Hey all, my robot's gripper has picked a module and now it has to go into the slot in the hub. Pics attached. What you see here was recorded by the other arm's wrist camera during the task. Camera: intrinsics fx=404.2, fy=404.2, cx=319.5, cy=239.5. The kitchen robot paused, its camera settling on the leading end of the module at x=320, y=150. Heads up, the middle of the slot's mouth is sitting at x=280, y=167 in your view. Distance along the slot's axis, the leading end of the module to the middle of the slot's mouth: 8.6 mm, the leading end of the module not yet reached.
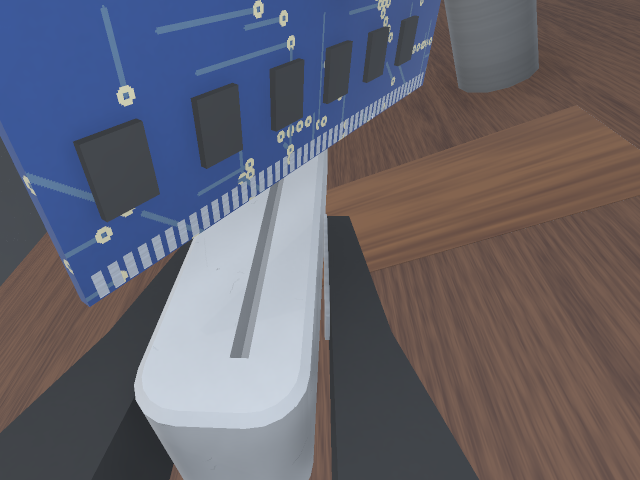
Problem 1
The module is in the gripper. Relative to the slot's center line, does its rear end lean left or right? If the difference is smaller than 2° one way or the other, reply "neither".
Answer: Right
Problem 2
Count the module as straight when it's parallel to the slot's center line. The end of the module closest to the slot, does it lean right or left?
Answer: It leans left.
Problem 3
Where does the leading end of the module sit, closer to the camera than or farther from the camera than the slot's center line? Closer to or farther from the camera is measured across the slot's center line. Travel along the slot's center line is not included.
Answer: Closer
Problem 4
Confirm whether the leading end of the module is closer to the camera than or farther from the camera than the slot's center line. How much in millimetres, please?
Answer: Closer, 9 mm
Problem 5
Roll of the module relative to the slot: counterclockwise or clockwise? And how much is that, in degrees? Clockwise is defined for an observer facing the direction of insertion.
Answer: Clockwise, 32°
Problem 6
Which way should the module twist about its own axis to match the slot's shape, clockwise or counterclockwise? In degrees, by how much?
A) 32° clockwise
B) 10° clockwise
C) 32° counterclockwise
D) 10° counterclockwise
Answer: C
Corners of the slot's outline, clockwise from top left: x=293, y=89, x=301, y=89, x=250, y=347, x=232, y=347
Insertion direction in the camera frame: [0.01, 0.76, 0.65]
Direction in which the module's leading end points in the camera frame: [-0.05, 0.76, 0.65]
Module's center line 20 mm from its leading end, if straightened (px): x=319, y=37
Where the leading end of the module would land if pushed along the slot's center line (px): x=320, y=188
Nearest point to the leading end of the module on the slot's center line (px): x=277, y=131
